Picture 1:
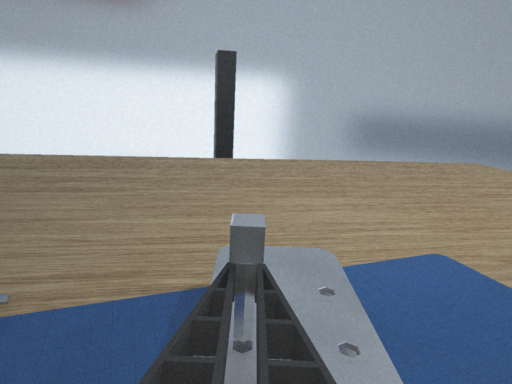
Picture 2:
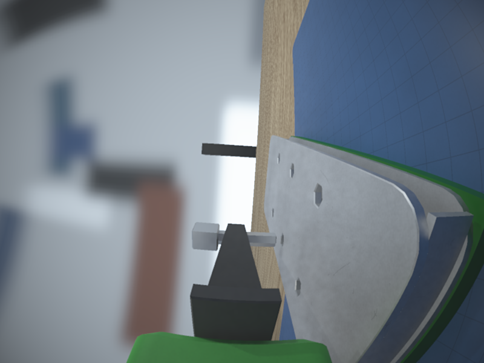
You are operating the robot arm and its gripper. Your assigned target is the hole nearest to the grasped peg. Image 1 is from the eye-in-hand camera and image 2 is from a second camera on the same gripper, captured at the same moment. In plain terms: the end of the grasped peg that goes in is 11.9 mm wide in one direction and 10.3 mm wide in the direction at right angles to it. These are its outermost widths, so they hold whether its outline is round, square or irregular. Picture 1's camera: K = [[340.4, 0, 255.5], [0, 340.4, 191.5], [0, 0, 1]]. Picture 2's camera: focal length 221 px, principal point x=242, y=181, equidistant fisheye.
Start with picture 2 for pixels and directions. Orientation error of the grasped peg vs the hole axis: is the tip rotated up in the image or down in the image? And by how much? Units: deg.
up, 0.2 degrees

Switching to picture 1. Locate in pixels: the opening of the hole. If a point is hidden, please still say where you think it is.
x=242, y=344

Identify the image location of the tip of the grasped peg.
x=243, y=335

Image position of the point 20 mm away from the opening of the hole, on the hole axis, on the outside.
x=243, y=312

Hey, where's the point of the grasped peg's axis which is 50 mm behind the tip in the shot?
x=246, y=251

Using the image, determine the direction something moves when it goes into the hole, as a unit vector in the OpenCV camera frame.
[-0.05, 0.97, 0.26]

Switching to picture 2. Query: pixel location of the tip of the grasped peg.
x=275, y=239

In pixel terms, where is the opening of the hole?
x=282, y=240

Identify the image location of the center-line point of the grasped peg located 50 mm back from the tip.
x=214, y=236

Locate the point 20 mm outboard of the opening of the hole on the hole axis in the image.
x=258, y=239

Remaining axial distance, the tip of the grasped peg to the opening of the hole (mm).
6 mm

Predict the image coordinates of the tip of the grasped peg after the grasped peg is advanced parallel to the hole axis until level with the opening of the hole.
x=282, y=240

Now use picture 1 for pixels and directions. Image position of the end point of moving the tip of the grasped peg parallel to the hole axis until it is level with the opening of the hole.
x=242, y=344
